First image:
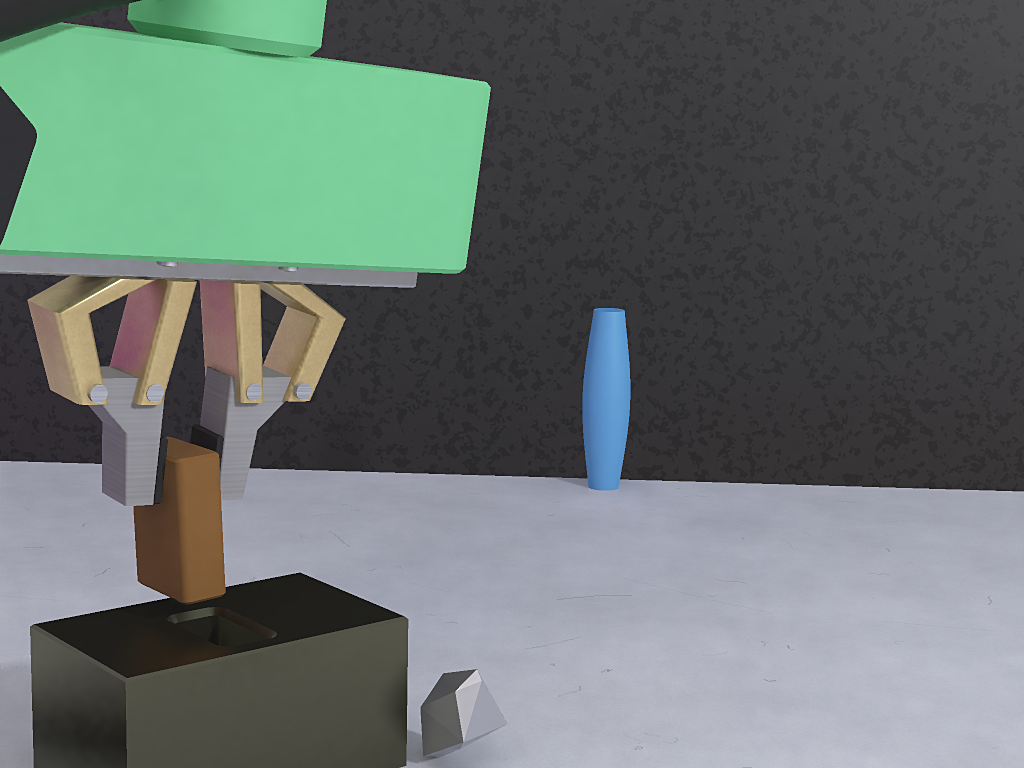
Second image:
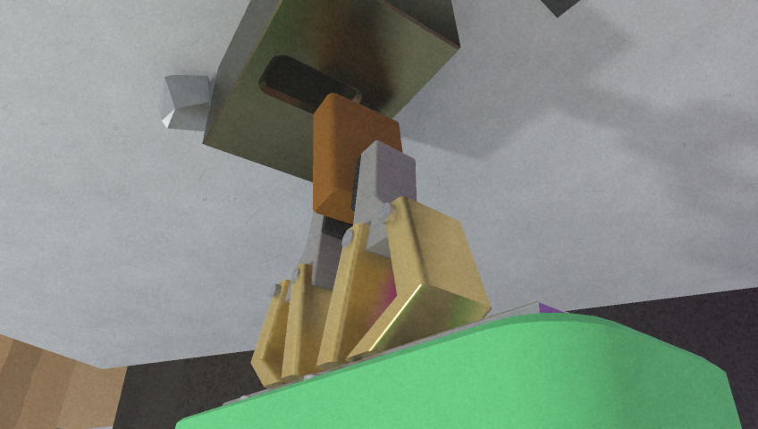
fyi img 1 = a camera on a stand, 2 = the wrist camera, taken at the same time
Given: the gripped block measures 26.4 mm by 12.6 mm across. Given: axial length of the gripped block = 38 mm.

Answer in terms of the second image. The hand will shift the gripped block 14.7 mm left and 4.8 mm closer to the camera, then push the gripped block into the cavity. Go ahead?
Yes. It's already straight, so go ahead.
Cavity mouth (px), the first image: (221, 626)
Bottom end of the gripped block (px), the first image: (181, 589)
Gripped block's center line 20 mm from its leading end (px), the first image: (177, 514)
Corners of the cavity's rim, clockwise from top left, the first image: (170, 617), (217, 607), (274, 635), (226, 645)
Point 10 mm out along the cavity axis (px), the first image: (221, 588)
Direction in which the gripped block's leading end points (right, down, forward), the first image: [0.01, 0.98, 0.19]
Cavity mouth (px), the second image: (311, 91)
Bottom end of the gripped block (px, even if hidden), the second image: (357, 118)
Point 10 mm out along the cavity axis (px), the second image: (310, 114)
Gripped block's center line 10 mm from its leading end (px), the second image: (358, 141)
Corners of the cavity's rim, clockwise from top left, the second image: (279, 56), (359, 95), (338, 120), (261, 87)
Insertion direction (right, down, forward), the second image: [-0.05, -0.84, 0.53]
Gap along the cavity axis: 6.4 mm
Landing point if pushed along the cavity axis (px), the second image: (356, 104)
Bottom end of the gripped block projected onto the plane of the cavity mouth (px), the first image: (181, 613)
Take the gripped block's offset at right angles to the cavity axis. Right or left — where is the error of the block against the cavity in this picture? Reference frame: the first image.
Left
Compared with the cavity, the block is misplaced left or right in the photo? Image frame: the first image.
Left
